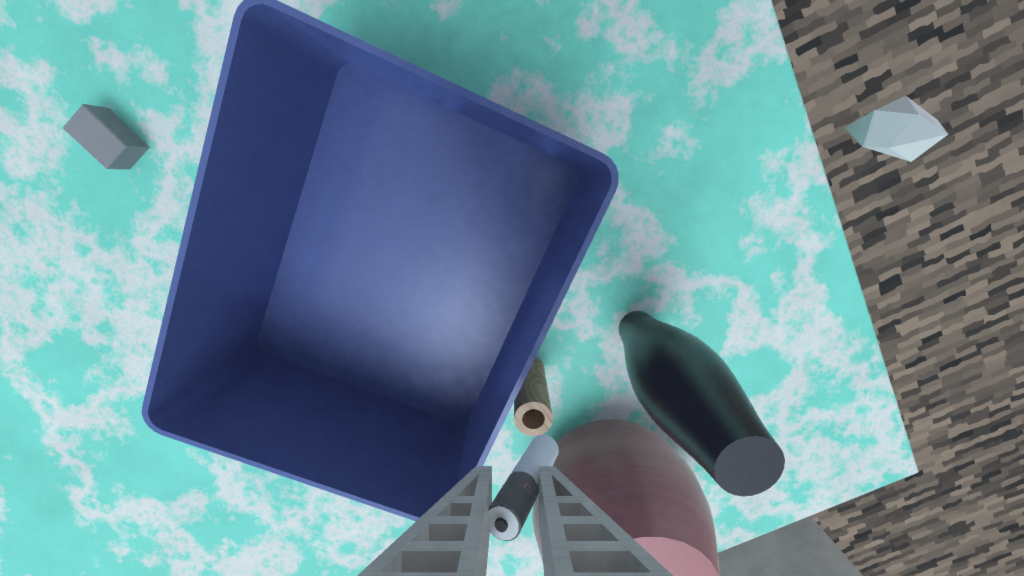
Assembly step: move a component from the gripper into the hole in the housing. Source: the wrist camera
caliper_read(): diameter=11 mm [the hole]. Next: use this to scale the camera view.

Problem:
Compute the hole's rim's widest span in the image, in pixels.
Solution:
23 px
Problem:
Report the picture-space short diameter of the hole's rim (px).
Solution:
20 px
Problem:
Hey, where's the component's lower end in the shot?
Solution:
[544, 447]
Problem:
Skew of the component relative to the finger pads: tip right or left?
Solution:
right
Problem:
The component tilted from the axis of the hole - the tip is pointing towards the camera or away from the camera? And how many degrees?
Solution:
away, 11°
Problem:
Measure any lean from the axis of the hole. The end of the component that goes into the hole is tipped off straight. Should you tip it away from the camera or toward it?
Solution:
toward
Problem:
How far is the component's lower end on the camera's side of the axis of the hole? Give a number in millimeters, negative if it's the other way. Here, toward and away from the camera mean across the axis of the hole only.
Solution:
17
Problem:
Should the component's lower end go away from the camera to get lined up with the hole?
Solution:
yes
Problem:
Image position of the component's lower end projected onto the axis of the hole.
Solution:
[539, 488]
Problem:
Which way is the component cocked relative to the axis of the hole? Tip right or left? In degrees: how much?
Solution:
right, 19°
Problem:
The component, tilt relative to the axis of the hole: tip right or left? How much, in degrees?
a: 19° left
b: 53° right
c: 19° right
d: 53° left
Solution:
c
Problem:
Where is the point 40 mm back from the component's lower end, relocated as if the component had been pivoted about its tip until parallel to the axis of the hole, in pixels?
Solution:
[556, 538]
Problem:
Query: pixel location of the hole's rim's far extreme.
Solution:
[534, 429]
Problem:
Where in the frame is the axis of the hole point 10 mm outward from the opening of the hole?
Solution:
[534, 431]
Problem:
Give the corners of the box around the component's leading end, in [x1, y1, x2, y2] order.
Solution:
[531, 434, 558, 460]
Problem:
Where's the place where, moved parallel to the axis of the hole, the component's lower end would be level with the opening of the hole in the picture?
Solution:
[537, 386]
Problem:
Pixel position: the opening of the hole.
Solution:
[533, 419]
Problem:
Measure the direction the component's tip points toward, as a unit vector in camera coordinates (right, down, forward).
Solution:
[0.33, -0.11, 0.94]
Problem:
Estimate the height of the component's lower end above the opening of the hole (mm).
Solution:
46 mm
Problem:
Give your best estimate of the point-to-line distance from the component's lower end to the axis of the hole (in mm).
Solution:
18 mm
